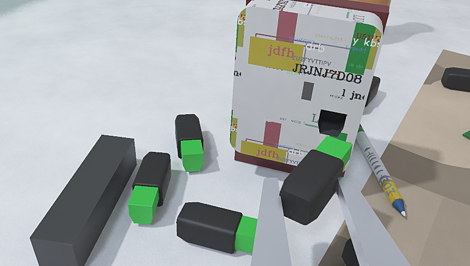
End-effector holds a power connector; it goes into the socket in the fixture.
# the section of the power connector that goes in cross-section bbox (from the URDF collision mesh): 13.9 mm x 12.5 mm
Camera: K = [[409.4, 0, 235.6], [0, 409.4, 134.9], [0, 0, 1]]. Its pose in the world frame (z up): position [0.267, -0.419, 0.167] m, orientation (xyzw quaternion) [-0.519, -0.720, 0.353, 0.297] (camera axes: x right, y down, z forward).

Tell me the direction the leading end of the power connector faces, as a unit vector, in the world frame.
[-0.95, 0.30, 0.04]

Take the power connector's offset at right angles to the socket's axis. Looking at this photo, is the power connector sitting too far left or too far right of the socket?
It's sitting too far right.

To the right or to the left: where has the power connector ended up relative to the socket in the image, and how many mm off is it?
To the right, 6 mm

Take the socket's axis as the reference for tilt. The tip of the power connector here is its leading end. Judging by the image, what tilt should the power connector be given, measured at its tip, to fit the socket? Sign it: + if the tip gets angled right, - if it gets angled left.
-18°

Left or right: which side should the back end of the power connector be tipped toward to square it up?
Right

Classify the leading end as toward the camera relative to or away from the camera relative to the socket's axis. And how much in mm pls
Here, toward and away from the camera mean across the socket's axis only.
0 mm

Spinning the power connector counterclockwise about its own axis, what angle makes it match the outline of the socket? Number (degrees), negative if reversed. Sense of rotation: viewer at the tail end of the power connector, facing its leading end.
-4

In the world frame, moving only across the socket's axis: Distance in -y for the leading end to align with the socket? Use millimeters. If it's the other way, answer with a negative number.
+6

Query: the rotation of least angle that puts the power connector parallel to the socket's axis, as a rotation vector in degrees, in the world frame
[0, -2, 18]
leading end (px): (337, 151)
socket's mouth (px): (331, 123)
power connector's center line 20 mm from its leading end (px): (320, 174)
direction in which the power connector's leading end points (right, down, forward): [0.56, -0.48, 0.68]
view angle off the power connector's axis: 39°
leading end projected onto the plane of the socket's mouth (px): (341, 125)
